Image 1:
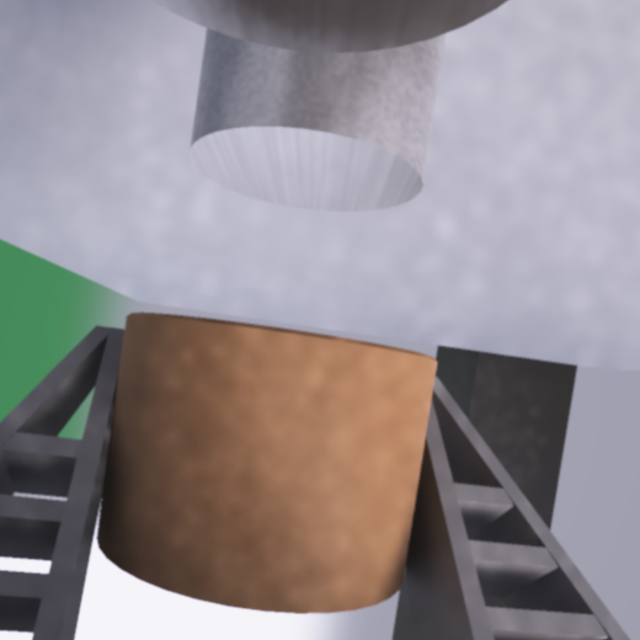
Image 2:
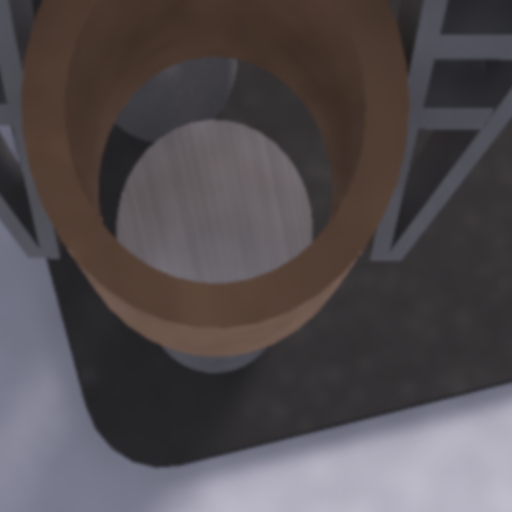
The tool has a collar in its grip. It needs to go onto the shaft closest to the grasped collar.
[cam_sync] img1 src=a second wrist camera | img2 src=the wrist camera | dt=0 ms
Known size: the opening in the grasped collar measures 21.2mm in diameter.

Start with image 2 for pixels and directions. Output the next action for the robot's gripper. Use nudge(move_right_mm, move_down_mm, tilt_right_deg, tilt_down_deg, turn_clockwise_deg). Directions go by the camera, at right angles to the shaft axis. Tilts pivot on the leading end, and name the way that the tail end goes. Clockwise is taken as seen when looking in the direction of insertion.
nudge(0.0, 0.0, 0, 0, 0)
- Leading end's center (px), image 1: (281, 337)
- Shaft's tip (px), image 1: (304, 176)
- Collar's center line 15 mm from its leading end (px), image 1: (257, 501)
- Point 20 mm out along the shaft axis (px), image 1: (272, 398)
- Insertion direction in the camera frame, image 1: [0.14, -0.99, -0.04]
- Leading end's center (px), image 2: (215, 194)
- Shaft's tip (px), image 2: (214, 232)
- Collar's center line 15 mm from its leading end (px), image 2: (215, 137)
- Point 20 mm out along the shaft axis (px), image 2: (214, 175)
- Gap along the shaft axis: 14 mm
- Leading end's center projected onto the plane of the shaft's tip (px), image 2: (215, 232)
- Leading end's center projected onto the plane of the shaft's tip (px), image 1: (305, 176)
